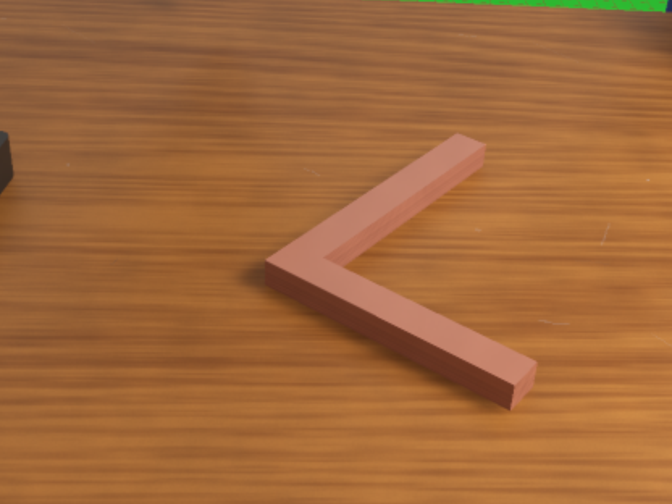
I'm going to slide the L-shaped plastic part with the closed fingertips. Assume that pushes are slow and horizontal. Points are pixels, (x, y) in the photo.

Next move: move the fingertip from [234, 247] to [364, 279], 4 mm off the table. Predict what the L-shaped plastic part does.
It slides, and turns counterclockwise by about 20° (seen from above).
